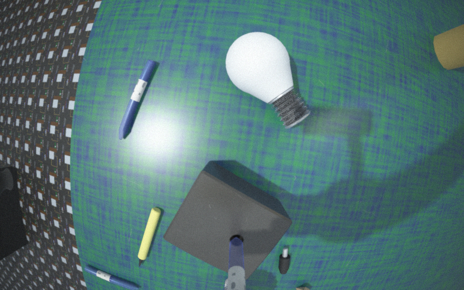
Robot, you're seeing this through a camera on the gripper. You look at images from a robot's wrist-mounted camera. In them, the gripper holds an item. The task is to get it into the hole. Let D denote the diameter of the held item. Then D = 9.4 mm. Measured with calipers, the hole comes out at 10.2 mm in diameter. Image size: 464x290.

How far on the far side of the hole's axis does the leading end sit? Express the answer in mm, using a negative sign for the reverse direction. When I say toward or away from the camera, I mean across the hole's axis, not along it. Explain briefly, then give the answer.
Leading end at (236, 238), hole at (236, 240)
Gap along the axis ≈ 0.2 mm
Pushed straight in, it lands at (236, 238)
Its miss has a component of 2.4 px towards the camera
Scale that way ≈ 1.1 px/mm
Offset = 2.4 / 1.1 = 2.2 mm
Answer: -2.2
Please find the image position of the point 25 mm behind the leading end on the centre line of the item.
(236, 256)
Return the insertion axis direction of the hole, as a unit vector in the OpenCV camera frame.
[0.01, -0.08, 1.00]
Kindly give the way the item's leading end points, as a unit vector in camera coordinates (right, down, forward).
[0.01, -0.08, 1.00]
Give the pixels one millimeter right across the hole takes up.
1.3
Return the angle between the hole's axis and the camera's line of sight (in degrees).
31
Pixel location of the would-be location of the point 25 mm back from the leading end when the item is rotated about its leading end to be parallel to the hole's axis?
(236, 256)
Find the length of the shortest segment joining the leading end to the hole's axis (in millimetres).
2.2
